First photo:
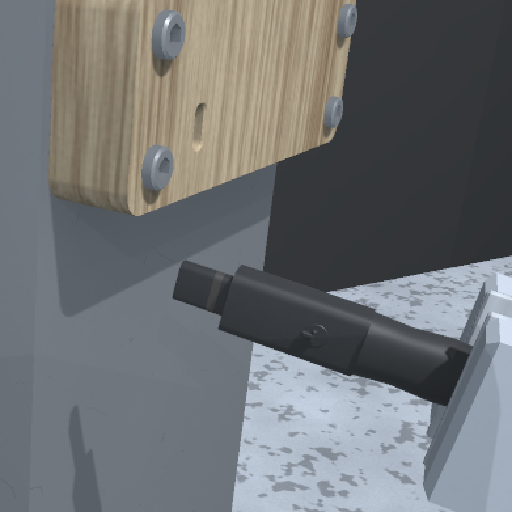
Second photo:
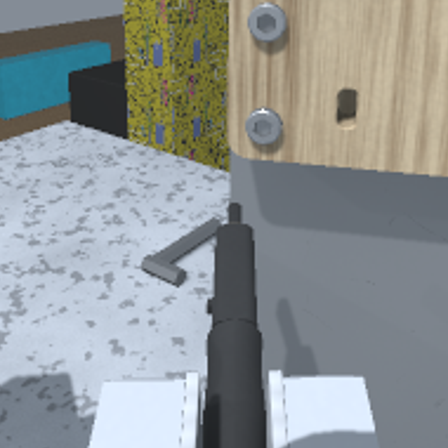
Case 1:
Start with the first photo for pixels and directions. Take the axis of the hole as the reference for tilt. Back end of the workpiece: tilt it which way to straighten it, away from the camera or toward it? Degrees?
Toward the camera, 14°
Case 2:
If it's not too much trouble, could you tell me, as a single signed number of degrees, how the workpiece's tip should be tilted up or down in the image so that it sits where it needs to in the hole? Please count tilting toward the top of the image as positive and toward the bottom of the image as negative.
-6°
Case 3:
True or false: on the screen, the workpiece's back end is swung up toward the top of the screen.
False
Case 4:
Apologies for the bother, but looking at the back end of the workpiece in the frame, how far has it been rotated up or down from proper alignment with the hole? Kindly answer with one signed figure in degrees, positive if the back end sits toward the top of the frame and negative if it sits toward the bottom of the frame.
-6°
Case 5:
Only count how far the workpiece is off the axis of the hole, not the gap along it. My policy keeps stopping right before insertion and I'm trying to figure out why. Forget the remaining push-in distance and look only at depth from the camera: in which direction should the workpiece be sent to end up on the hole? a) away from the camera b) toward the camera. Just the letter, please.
a
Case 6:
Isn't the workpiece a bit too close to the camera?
Yes
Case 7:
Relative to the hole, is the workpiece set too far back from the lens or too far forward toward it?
Too far forward toward the lens, 9.9 mm.
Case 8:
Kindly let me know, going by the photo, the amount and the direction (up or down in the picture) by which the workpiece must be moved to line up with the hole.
Up, 18.4 mm
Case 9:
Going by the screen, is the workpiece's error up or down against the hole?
The error is down on the screen.
